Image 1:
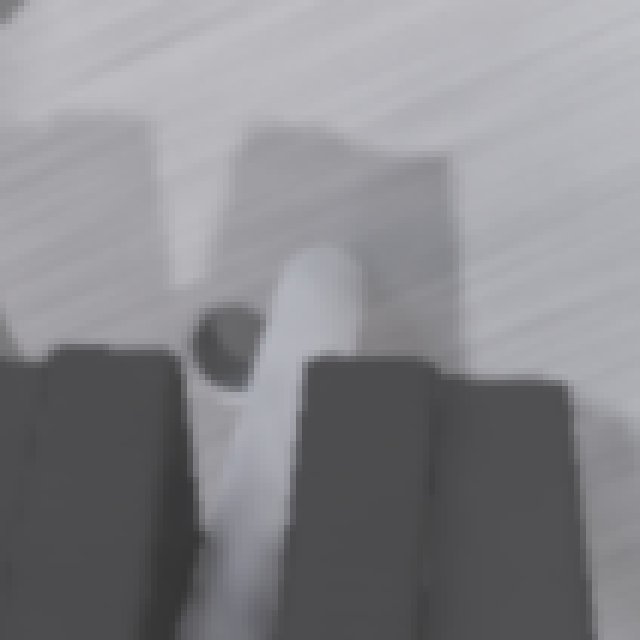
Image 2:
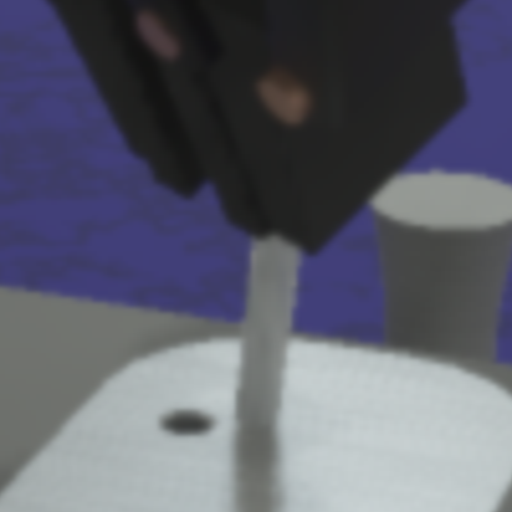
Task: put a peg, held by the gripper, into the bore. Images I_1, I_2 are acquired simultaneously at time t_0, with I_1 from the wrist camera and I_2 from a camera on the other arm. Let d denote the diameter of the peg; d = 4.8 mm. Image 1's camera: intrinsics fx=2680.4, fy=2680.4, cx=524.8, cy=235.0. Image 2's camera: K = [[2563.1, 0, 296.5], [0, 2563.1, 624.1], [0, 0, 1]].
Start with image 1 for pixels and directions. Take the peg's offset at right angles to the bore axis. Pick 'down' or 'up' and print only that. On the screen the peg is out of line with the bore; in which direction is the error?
up
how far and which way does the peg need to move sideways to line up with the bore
5.4 mm left
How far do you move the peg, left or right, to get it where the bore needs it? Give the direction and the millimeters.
5.4 mm left
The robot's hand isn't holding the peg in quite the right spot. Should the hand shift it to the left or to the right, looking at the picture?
It should shift it to the left.
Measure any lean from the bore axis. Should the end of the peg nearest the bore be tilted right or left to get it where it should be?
right
